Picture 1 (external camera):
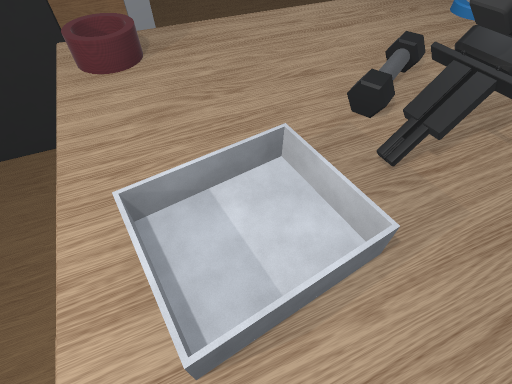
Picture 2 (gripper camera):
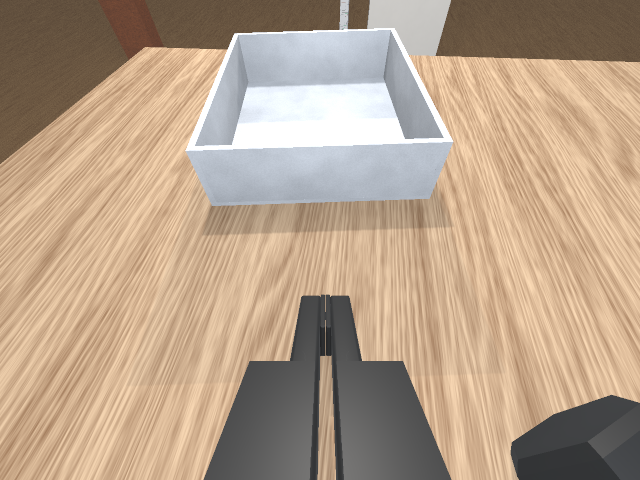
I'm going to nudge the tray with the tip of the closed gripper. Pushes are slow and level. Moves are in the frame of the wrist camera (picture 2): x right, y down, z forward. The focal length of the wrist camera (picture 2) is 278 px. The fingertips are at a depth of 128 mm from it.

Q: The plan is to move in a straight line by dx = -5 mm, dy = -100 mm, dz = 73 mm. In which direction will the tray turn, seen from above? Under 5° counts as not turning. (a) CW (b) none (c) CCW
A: b

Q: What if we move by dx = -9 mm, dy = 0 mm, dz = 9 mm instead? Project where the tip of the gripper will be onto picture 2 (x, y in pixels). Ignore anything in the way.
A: (306, 302)

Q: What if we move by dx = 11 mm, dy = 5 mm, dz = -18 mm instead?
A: (353, 330)
